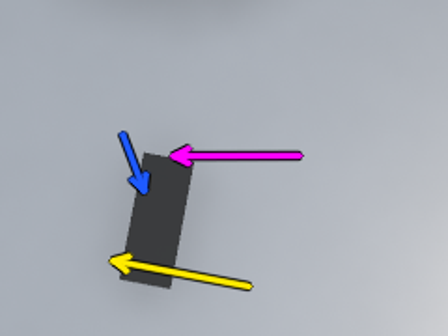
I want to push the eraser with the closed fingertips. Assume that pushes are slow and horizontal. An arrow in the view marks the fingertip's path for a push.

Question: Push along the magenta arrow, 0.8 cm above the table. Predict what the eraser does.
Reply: It slides, and turns counterclockwise by about 20° (seen from above).
